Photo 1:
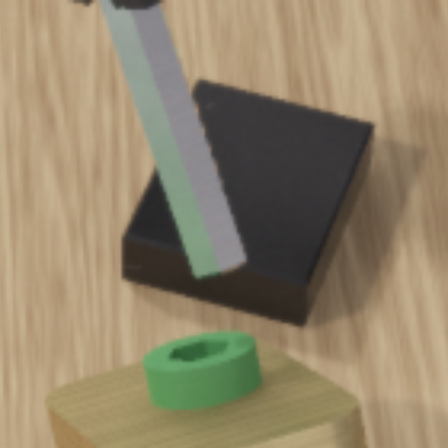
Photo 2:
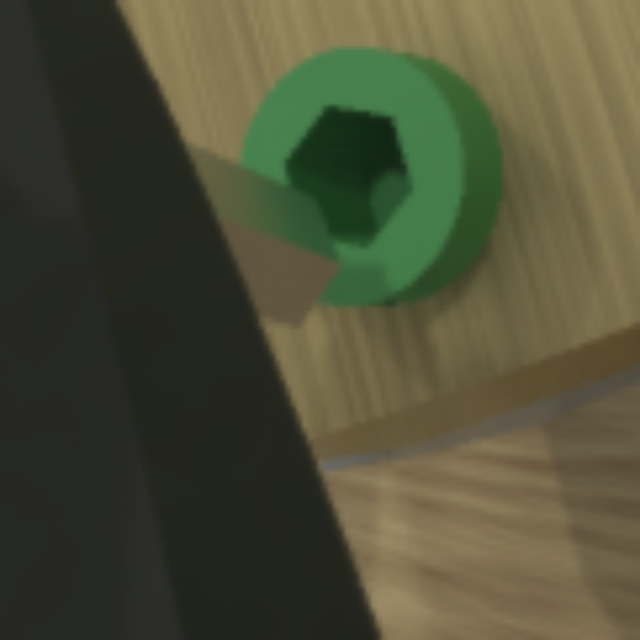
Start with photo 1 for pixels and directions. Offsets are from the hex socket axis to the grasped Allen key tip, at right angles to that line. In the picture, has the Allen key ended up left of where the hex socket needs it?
No
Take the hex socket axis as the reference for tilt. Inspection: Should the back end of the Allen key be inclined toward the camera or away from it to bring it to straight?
The back end should be inclined 6° toward the camera.
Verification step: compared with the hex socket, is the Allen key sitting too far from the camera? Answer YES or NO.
YES
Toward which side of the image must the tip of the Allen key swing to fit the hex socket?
Left
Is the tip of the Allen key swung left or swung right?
It's swung right.
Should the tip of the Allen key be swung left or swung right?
It should be swung left.
